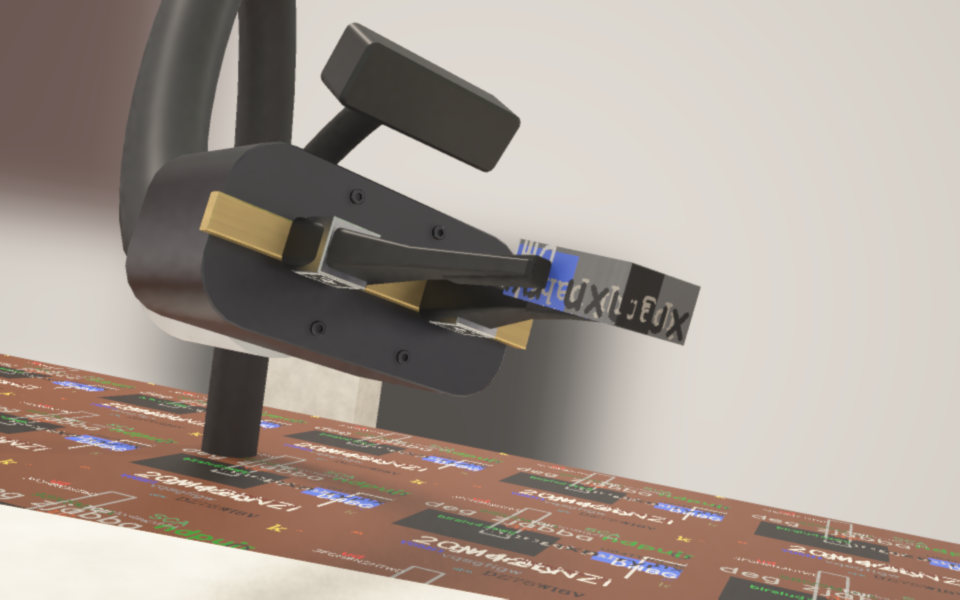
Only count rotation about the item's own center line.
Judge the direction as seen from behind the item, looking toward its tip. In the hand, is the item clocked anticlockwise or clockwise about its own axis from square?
clockwise
